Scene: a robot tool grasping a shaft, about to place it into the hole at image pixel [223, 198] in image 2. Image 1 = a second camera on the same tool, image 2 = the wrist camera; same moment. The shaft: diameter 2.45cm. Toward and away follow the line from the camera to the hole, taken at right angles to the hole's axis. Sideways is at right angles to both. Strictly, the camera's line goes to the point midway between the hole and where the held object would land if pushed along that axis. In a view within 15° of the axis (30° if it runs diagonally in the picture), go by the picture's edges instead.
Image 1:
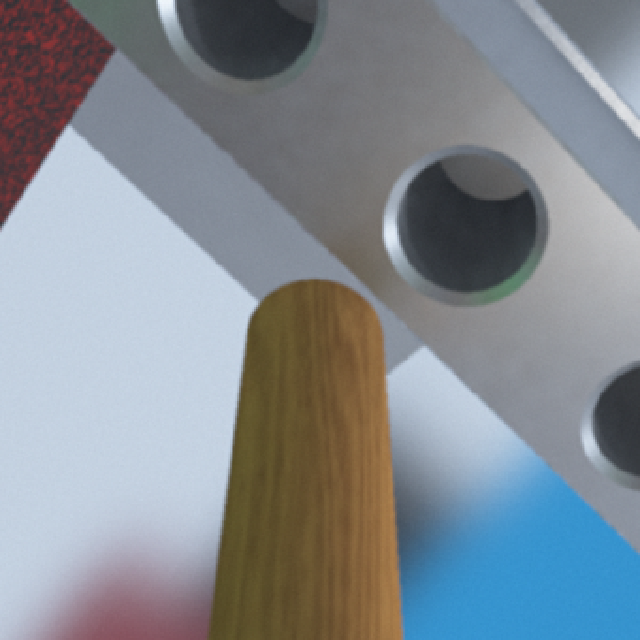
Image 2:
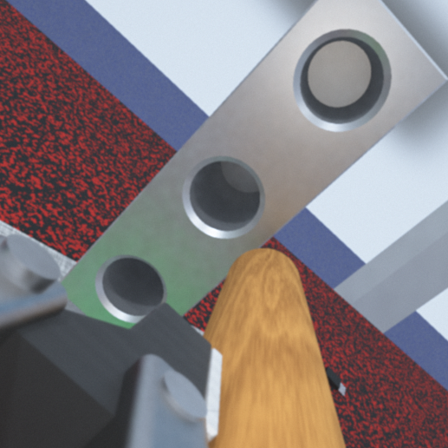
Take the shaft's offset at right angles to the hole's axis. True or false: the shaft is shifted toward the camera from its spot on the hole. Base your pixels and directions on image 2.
False
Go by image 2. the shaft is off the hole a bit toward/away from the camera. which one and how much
away, 15.9 mm
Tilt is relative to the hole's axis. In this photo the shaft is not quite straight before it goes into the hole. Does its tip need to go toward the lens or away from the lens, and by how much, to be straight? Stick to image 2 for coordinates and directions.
Toward the lens, 13°
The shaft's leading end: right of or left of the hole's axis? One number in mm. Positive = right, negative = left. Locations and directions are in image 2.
24.6
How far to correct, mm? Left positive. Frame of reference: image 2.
24.6 mm
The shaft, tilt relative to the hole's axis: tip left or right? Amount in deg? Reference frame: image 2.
1 degree left
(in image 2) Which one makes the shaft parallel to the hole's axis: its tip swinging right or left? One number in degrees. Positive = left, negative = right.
-1
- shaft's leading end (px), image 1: (314, 341)
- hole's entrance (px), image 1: (464, 229)
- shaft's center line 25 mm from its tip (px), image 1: (312, 421)
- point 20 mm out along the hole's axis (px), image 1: (450, 270)
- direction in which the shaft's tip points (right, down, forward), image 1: [0.01, -0.64, 0.76]
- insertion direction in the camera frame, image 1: [0.22, -0.55, 0.80]
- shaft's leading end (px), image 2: (263, 284)
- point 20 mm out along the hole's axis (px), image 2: (210, 215)
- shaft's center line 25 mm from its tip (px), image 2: (261, 305)
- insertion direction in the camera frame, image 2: [0.18, -0.38, 0.91]
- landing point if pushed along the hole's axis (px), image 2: (268, 267)
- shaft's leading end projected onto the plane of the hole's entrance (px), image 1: (332, 309)
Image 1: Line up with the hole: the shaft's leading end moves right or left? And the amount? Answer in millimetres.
15.8 mm right
